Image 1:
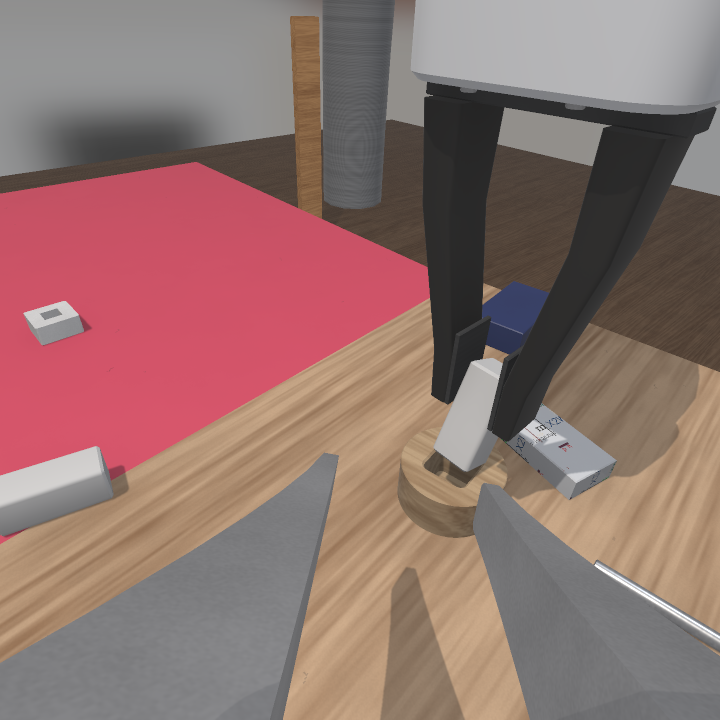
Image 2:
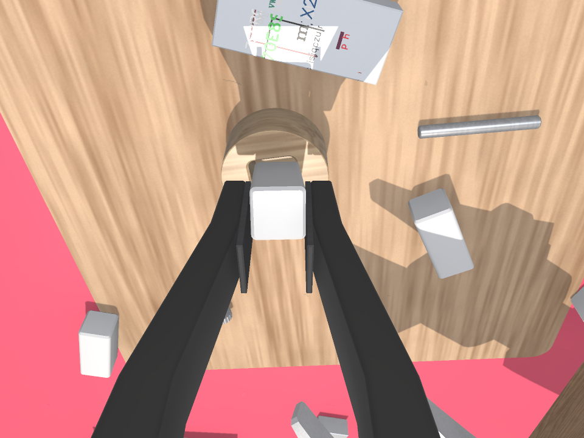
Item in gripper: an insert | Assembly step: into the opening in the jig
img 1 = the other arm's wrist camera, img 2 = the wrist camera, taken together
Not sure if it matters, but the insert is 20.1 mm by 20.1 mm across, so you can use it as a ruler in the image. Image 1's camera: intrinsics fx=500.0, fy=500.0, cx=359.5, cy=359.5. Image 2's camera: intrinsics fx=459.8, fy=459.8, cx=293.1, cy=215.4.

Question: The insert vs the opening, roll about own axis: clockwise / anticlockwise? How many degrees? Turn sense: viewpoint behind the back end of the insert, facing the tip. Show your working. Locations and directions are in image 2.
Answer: Across its tip, its midline runs from (257, 183) to (296, 182)
Matched to the opening, that would run from (258, 186) to (296, 180)
So it's rolled about 8° clockwise
So: 8 degrees clockwise
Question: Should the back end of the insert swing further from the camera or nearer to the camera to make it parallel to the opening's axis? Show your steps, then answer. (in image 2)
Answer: If it were straight, the insert would be seen about 34° from end-on
It's seen about 14° from end-on
Its back end leans 34 - 14 = 20° nearer to the camera, so its tip points further from the camera
So: further
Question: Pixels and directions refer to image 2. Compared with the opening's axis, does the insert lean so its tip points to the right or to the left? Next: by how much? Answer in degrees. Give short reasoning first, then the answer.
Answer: Tip at (277, 183)
30 mm back along its center line: (277, 201)
If it were straight, that would be at (275, 224)
The difference has a component of 1.3 px to the right
At about 2.51 px/mm, that's 1.3 / 2.51 = 0.5 mm
Its back end leans asin(0.5 / 30) = 1° that way, so its tip points to the left
So: 1 degree left
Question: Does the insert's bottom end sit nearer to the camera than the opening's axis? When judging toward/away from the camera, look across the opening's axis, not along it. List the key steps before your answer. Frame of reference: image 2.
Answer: Image 2: tip at (277, 183), opening at (274, 179)
Image 1: tip at (458, 456), opening at (453, 462)
Let g be the gap along the axis, d the offset away from image 2's camera, and s the offset to the right in image 2
s ≈ 1.2 mm
In image 2 it looks 1.5 mm out along the axis: 0.56 g + 0.83 d = 1.5
In image 1 it looks 3.5 mm out along the axis: 0.7 g - 0.6 d - 0.39 s = 3.5
Solving: g = 4.6 mm, d = -1.3 mm
So: yes
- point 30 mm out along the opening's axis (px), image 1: (462, 415)
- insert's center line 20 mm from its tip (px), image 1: (475, 421)
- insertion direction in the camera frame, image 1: [-0.03, 0.81, 0.58]
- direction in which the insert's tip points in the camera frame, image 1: [-0.31, 0.88, 0.37]
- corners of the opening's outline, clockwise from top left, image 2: (246, 162), (294, 156), (301, 195), (256, 201)
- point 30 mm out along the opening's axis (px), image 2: (272, 220)
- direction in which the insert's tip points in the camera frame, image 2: [-0.04, -0.31, 0.95]
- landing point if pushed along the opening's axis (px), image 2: (277, 177)
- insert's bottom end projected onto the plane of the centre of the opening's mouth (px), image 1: (457, 463)
